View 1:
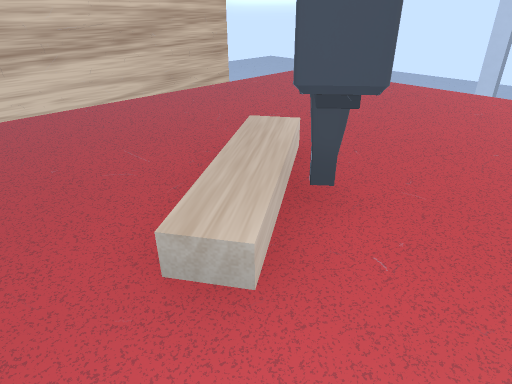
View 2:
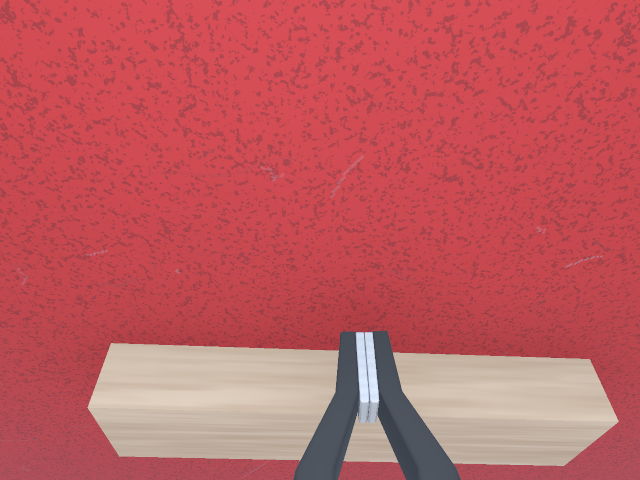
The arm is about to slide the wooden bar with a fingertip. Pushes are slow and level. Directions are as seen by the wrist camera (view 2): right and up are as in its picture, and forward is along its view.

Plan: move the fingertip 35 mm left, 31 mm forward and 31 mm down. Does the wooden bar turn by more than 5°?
Yes

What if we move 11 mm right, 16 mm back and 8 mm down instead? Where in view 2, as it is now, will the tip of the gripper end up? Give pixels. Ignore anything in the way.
(407, 386)

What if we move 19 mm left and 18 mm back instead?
(297, 358)
